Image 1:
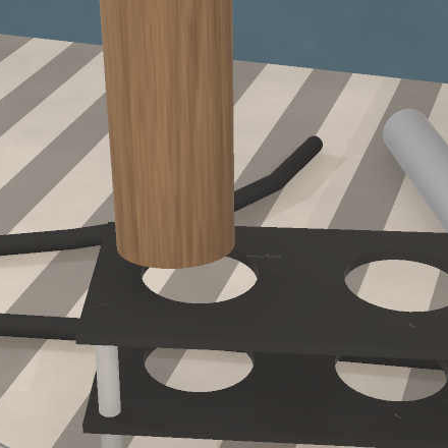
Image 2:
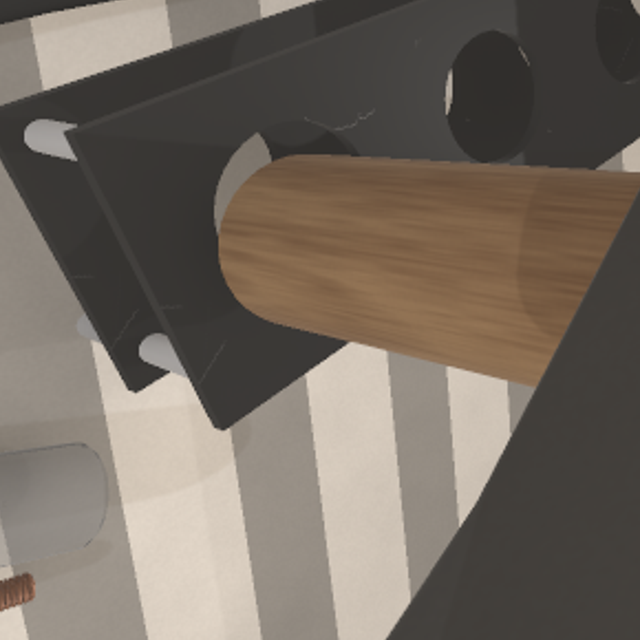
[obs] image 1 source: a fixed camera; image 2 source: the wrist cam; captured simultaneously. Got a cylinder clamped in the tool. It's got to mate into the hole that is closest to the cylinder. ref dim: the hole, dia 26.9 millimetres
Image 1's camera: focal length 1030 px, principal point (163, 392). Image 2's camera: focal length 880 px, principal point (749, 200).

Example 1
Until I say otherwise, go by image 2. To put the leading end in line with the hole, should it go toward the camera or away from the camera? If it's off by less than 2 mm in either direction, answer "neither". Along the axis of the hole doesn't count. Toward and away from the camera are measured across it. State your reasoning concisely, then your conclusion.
Image 2: leading end at (308, 239), hole at (298, 203)
Image 1: leading end at (175, 244), hole at (199, 272)
Let g be the gap along the axis, d the offset away from image 2's camera, and s the offset downward in image 2
s ≈ 5.1 mm
In image 2 it looks 2.6 mm out along the axis: 0.58 g + 0.81 d - 0.02 s = 2.6
In image 1 it looks 6.1 mm out along the axis: 0.86 g - 0.35 d - 0.37 s = 6.1
Solving: g = 8.2 mm, d = -2.6 mm
So: Away

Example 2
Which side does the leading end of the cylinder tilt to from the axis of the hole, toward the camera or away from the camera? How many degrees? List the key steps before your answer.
Leading end at (308, 239)
50 mm back along its center line: (539, 274)
If it were straight, that would be at (561, 302)
The difference has a component of 25.8 px toward the camera
At about 5.16 px/mm, that's 25.8 / 5.16 = 5.0 mm
Its back end leans asin(5.0 / 50) = 6° that way, so its leading end points away from the camera
So: Away, 6°

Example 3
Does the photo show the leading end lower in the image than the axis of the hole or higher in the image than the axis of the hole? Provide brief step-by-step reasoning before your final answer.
Leading end at (308, 239), hole at (298, 203)
Gap along the axis ≈ 8.2 mm
Pushed straight in, it lands at (274, 231)
Its miss has a component of 32.6 px down in the image
Scale that way ≈ 6.36 px/mm
Offset = 32.6 / 6.36 = 5.1 mm
So: Lower

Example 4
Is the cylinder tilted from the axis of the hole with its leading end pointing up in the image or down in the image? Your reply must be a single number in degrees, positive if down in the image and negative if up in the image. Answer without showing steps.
+3

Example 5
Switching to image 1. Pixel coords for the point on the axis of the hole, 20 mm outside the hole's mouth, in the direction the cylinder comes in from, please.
(200, 192)

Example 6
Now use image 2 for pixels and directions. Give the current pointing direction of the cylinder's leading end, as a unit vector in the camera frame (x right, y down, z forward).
[-0.84, -0.06, 0.54]

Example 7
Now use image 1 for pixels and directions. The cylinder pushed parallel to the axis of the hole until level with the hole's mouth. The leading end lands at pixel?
(175, 276)

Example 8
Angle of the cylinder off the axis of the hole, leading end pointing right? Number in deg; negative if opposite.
+2

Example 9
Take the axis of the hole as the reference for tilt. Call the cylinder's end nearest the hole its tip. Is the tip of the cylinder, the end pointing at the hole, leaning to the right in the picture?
Yes

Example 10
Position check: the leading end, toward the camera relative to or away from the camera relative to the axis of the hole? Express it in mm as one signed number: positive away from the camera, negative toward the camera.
-1.9
